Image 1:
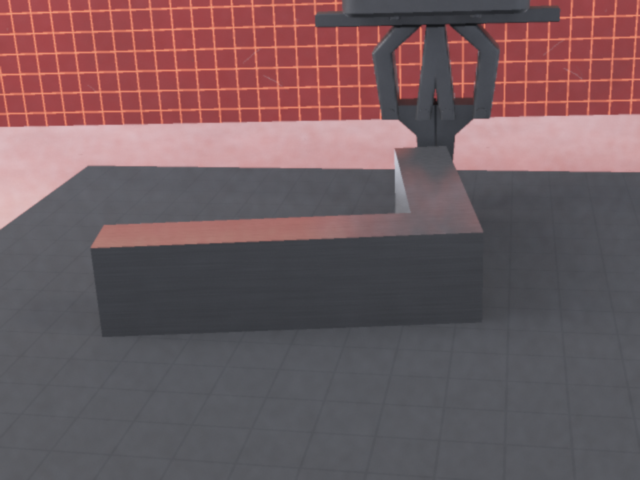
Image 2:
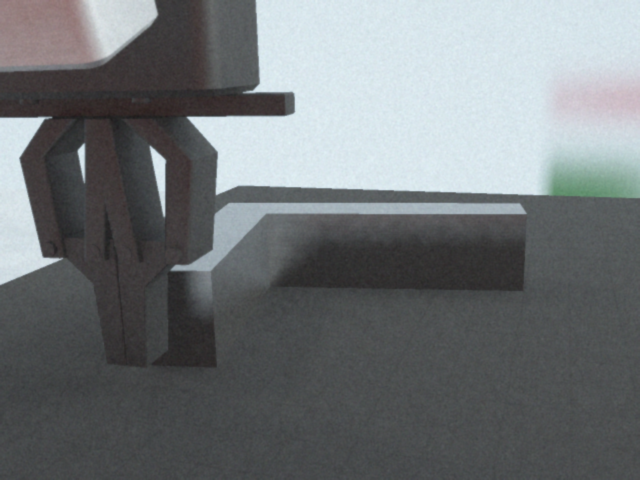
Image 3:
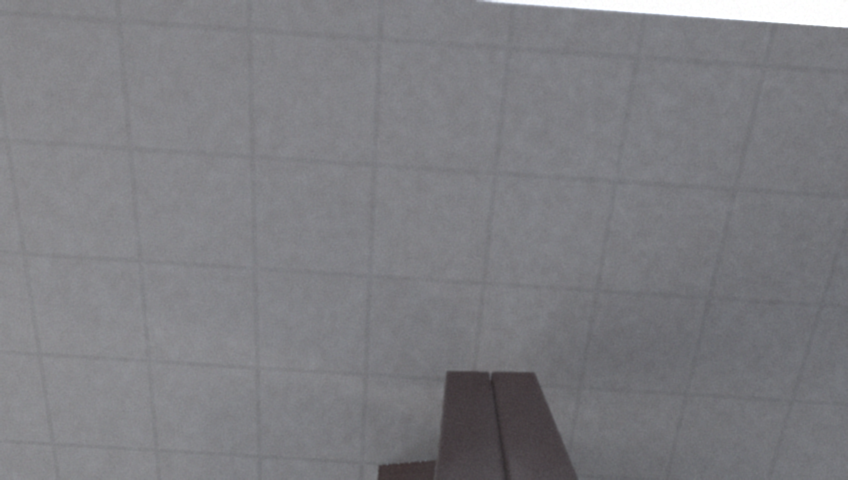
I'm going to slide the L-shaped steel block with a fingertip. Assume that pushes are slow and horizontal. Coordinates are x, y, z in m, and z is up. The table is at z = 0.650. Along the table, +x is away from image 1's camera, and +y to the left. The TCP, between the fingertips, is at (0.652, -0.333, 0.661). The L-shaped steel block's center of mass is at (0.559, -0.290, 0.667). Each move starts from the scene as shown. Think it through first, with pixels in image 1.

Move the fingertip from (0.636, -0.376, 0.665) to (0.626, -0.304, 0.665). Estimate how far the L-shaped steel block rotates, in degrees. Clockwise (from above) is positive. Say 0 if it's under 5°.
Center of mass: (349, 248)
Path: (535, 182) to (376, 196)
Looking along the push, its line passes 0.065 m right of the center of mass.
Pushing on the right turns it counterclockwise.
Answer: -21

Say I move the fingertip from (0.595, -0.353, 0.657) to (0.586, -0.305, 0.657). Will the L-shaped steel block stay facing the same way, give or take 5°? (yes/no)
Center of mass: (349, 248)
Path: (499, 232) to (384, 245)
Looking along the push, its line passes 0.024 m right of the center of mass.
Pushing on the right turns it counterclockwise.
Answer: no

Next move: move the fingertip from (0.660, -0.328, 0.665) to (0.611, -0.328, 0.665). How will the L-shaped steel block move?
Center of mass: (349, 248)
Path: (424, 170) to (435, 204)
Looking along the push, its line passes 0.038 m left of the center of mass.
Pushing on the left turns it clockwise.
Answer: It slides, and turns clockwise by about 10° (seen from above).

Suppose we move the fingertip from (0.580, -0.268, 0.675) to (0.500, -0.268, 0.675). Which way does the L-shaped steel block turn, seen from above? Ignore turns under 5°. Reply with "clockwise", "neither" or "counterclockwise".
Center of mass: (349, 248)
Path: (291, 212) to (284, 294)
Looking along the push, its line passes 0.022 m right of the center of mass.
Pushing on the right turns it counterclockwise.
Answer: counterclockwise
